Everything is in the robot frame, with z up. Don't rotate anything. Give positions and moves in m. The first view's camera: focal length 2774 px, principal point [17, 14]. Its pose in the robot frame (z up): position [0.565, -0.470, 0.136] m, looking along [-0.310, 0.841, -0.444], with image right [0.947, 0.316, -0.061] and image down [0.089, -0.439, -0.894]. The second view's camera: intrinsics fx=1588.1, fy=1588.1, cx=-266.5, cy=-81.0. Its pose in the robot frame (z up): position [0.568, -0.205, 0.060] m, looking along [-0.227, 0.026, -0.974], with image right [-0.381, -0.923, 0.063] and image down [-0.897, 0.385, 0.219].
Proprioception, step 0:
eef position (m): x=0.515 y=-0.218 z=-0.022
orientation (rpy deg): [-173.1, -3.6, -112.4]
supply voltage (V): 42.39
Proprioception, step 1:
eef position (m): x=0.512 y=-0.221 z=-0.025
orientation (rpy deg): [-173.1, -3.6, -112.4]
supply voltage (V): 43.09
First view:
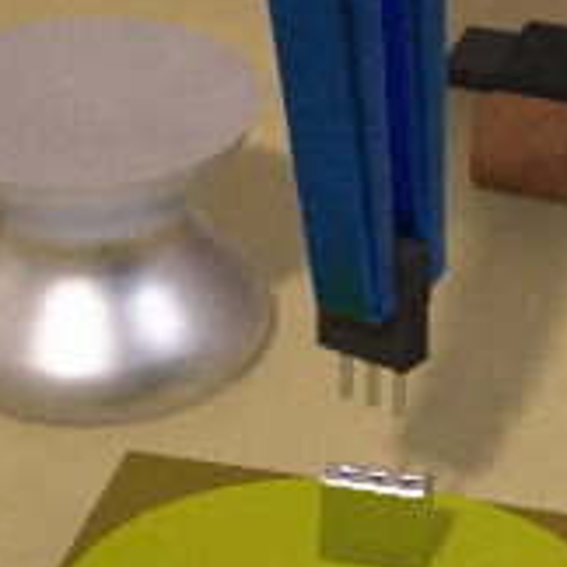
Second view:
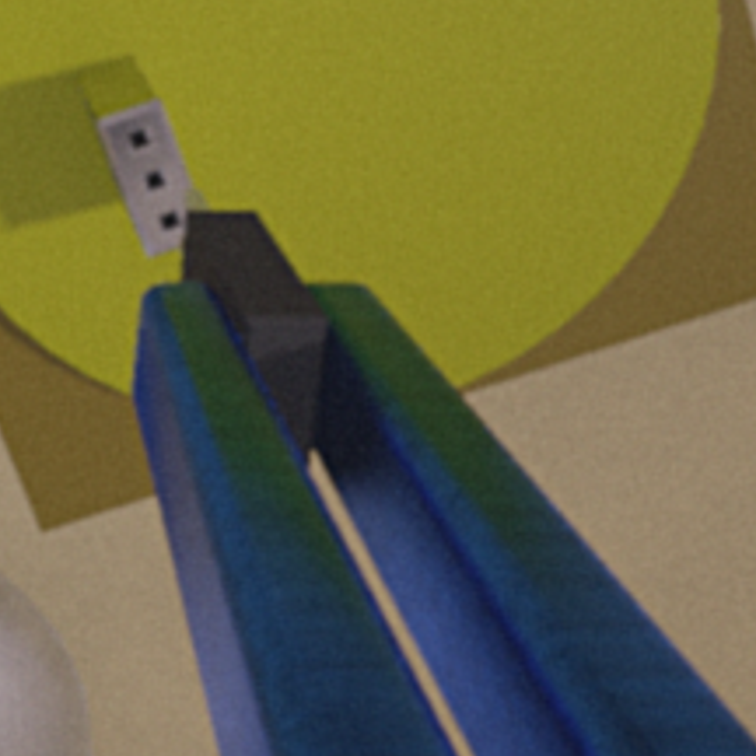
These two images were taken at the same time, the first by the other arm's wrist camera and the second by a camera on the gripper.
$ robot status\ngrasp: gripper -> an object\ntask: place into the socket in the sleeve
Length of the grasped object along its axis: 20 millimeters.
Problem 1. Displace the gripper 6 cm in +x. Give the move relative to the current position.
x=0.060 y=0.000 z=0.000
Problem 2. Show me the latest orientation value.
[-173.1, -3.6, -112.4]
